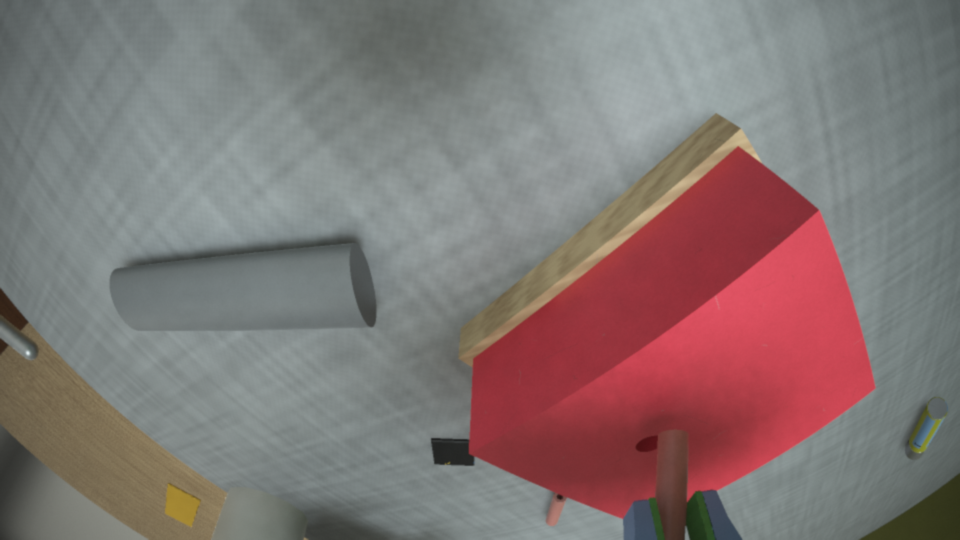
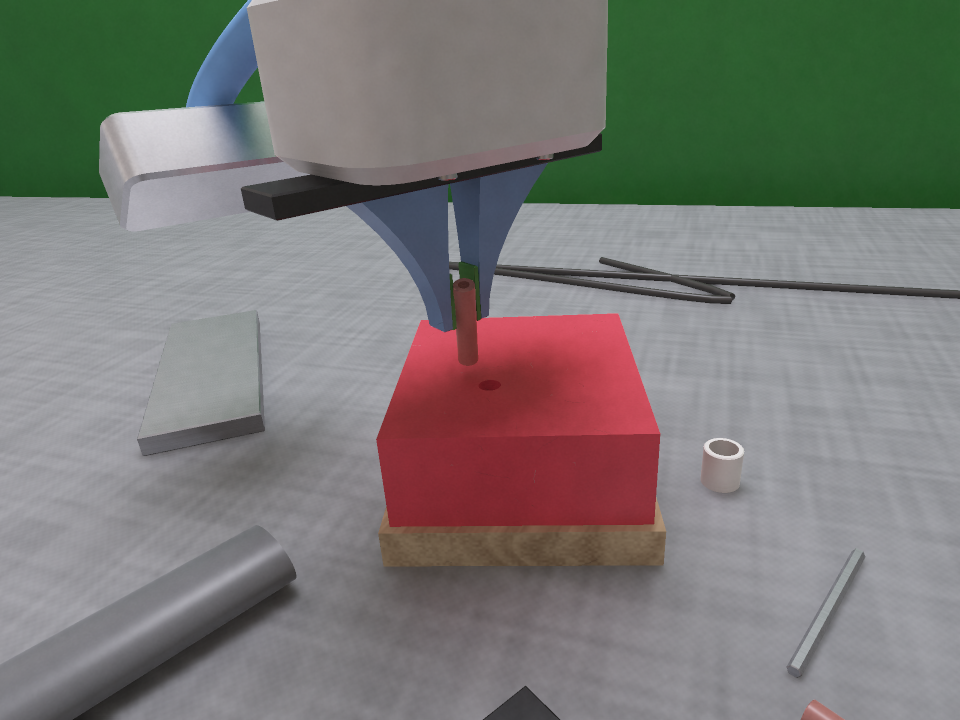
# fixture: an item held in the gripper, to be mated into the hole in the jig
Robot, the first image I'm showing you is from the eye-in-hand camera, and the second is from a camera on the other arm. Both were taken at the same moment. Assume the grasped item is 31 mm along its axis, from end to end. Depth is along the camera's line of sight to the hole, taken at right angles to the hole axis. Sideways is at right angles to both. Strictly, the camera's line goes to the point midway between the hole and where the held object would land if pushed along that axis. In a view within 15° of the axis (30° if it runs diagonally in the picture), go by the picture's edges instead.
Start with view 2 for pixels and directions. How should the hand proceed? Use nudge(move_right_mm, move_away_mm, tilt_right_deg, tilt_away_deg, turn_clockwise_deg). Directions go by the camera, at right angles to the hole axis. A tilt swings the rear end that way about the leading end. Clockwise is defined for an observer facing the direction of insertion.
nudge(6.5, -9.7, -1, 19, 0)
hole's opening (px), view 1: (649, 444)
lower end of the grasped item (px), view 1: (673, 435)
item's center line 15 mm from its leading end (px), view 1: (670, 501)
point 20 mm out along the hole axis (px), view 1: (667, 516)
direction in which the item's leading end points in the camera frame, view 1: [0.21, -0.75, 0.63]
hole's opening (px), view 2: (489, 385)
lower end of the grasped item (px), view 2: (468, 358)
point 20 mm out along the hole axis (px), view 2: (486, 328)
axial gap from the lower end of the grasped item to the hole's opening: 5 mm
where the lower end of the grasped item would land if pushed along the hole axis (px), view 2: (469, 373)
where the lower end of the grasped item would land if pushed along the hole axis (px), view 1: (667, 415)
